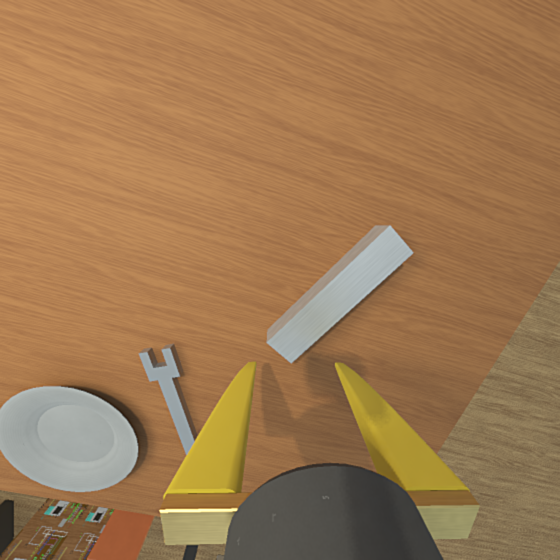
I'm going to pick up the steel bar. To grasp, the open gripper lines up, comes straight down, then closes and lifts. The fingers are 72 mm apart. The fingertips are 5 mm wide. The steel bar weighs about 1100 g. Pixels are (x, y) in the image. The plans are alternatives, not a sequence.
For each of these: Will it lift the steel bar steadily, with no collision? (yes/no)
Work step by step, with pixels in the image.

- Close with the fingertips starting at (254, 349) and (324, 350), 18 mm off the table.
Way in: clear.
The fingers overlap it by 8 mm from their tips.
They meet a corner or a slope.
That's too steep for friction to hold.
Answer: no

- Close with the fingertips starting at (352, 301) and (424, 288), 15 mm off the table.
Way in: a finger hits the steel bar at (355, 304).
Answer: no
